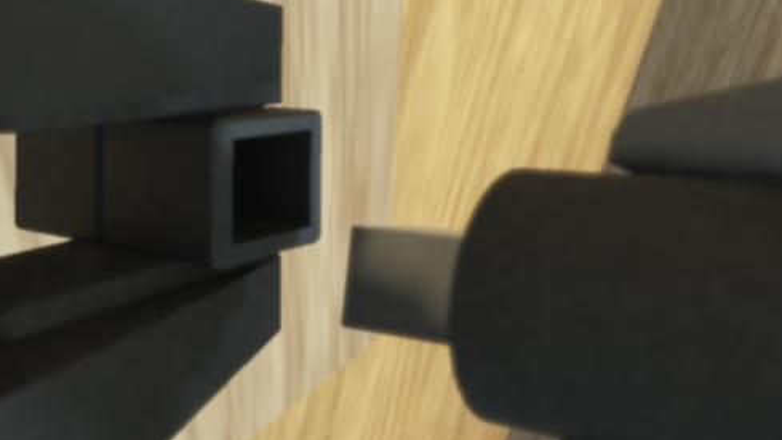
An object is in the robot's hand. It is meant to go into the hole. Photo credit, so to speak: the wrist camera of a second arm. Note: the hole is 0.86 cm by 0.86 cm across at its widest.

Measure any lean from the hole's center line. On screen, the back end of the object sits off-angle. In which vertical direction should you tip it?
Down

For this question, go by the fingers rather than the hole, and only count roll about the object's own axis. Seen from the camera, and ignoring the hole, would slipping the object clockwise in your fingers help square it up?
Yes

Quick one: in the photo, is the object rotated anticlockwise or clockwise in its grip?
It's rotated anticlockwise in its grip.

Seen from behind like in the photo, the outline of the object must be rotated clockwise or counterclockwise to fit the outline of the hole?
counterclockwise

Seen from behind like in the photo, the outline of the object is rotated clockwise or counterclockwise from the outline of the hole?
clockwise

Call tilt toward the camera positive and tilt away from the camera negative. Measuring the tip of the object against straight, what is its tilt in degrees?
+2°

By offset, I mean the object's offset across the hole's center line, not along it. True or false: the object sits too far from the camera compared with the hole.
True

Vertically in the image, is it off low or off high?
Low
